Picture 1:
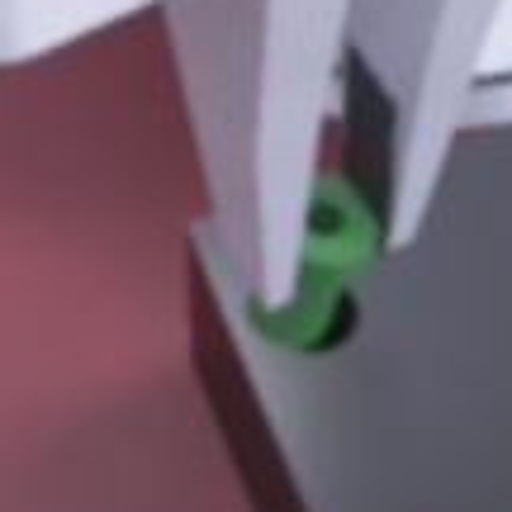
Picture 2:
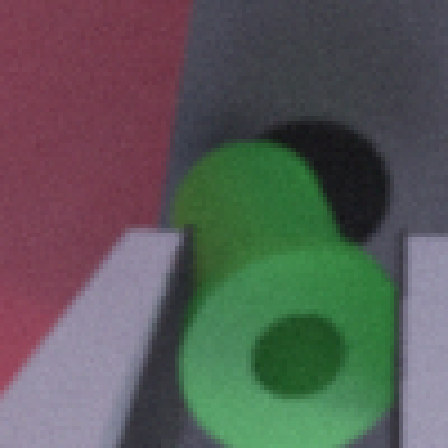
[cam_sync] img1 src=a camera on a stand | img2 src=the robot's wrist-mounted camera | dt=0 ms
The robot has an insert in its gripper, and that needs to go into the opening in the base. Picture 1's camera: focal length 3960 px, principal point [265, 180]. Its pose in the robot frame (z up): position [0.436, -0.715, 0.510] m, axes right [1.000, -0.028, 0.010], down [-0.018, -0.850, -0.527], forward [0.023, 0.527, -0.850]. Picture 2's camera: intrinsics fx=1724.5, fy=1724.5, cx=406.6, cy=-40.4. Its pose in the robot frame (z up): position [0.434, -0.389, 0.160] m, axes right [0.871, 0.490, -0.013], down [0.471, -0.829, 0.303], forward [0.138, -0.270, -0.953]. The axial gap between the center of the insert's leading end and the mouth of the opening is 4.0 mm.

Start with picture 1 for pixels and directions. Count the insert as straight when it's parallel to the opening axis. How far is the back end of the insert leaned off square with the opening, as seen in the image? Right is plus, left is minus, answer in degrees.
13°

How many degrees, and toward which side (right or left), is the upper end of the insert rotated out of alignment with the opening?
13° to the right

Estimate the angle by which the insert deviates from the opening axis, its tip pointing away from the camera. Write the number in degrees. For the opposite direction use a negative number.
-8

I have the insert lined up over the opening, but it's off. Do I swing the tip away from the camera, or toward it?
Away from the camera.

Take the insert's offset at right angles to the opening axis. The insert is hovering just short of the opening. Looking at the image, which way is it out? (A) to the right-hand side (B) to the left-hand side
B

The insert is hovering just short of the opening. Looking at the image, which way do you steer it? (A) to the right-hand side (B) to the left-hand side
A

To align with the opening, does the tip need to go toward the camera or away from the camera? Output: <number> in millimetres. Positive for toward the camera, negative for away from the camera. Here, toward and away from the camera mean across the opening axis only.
-2.5
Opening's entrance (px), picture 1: [315, 314]
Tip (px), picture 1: [284, 314]
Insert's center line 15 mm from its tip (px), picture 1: [311, 247]
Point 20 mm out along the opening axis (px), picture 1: [318, 239]
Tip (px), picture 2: [246, 210]
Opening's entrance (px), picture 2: [313, 190]
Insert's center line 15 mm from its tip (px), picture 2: [281, 307]
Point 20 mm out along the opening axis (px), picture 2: [294, 319]
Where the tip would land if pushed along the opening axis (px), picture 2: [251, 187]
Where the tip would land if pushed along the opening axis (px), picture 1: [284, 328]
